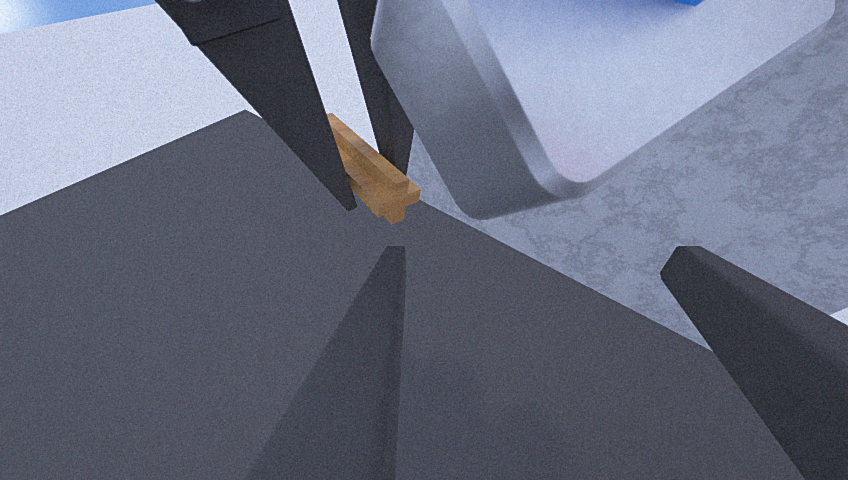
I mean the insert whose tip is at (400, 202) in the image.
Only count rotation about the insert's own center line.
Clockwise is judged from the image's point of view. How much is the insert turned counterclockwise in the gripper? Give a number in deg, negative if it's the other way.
-16
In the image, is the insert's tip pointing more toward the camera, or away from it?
toward
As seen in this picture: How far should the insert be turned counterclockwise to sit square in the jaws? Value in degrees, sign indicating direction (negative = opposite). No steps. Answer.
+16
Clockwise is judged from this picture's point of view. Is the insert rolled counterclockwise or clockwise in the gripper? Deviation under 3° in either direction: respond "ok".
clockwise
